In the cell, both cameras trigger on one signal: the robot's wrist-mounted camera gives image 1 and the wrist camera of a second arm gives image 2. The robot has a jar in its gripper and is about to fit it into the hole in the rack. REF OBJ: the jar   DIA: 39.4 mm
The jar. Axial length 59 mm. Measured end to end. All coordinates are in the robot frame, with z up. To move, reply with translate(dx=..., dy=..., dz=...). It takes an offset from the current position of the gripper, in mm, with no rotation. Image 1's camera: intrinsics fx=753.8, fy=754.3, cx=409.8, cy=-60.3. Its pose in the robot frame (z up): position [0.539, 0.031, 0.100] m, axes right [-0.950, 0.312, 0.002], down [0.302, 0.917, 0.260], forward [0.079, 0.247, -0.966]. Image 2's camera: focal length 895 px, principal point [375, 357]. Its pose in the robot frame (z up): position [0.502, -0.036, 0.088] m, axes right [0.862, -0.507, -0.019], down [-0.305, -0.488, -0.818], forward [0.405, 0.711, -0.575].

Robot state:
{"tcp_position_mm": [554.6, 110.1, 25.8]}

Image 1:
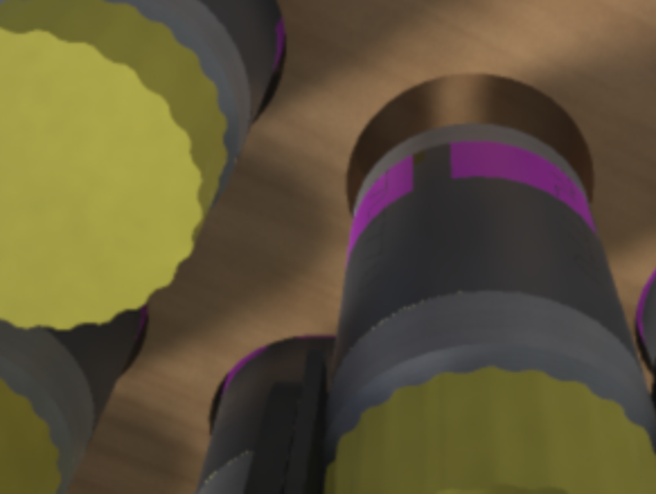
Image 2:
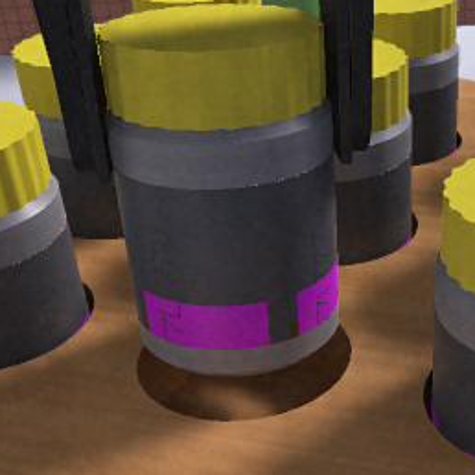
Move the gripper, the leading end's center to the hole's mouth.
translate(dx=-1.2, dy=-3.4, dz=-3.7)
